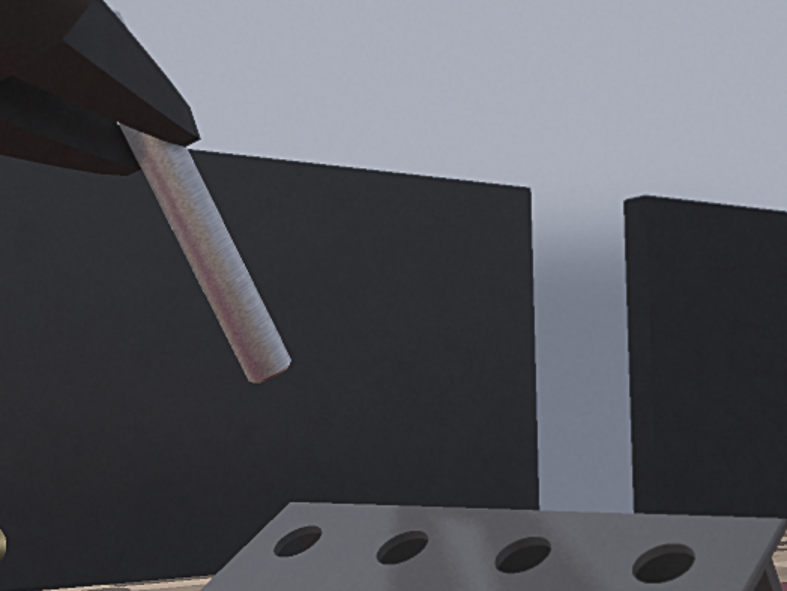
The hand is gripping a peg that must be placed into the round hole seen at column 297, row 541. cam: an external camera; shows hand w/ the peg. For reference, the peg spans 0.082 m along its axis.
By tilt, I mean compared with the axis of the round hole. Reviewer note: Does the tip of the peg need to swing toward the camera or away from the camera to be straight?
The tip needs to swing 5° away from the camera.
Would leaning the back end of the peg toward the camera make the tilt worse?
No
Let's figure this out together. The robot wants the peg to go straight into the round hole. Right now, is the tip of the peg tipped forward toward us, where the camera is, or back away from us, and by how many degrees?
Forward toward us, 5 degrees.
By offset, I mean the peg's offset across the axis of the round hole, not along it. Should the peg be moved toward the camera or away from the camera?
toward the camera
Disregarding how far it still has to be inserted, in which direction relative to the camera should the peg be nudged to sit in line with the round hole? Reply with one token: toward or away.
toward
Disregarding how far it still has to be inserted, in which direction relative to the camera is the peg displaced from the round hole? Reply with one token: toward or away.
away
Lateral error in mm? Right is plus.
9.6 mm
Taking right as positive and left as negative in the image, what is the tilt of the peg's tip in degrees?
2°
